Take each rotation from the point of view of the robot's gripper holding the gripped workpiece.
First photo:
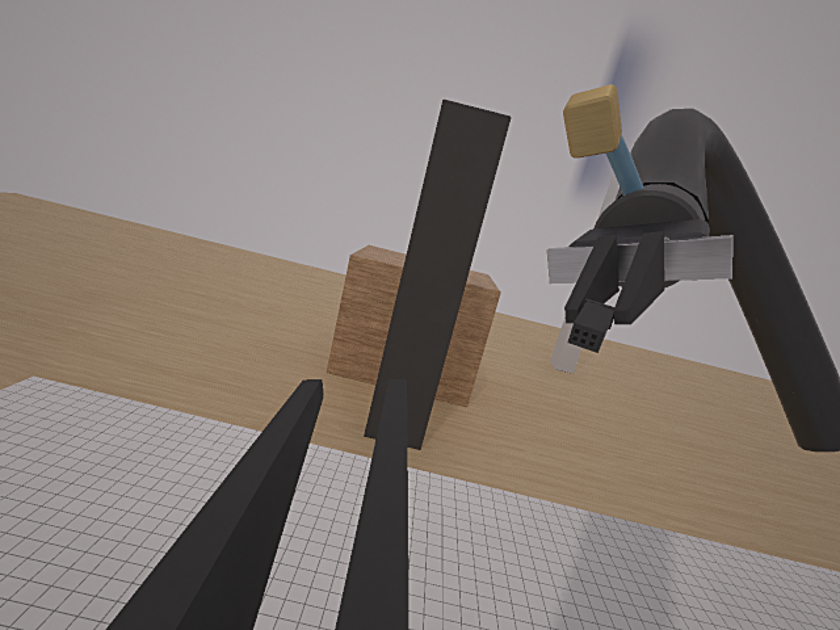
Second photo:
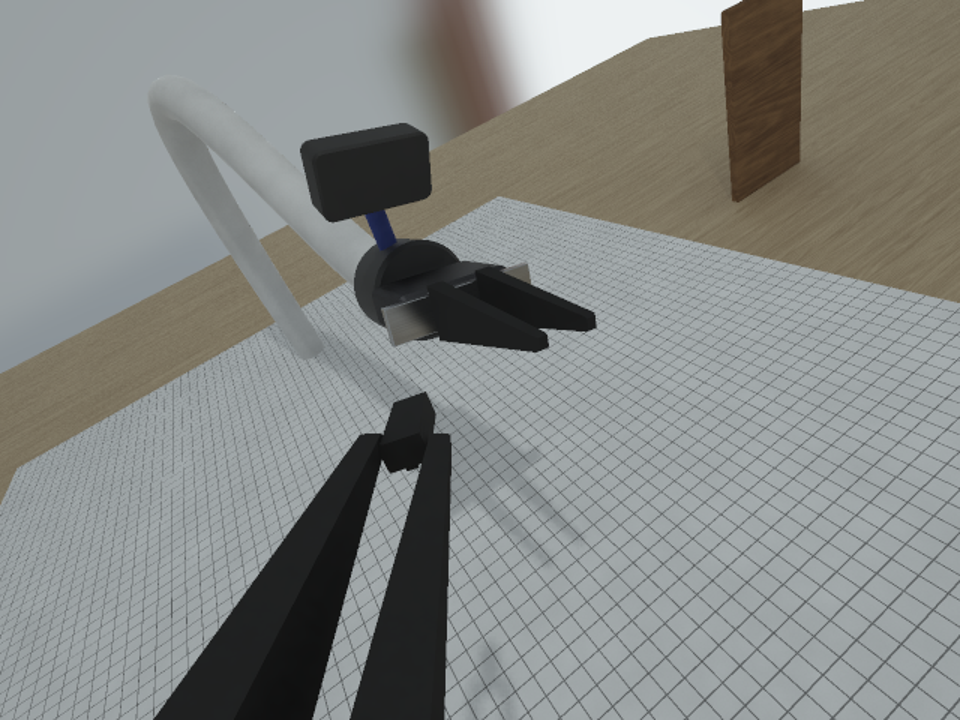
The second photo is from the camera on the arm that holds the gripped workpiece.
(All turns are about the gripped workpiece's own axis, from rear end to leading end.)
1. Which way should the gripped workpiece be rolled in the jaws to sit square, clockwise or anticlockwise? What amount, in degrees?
Clockwise, 20 degrees
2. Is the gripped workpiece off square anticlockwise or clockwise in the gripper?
Anticlockwise
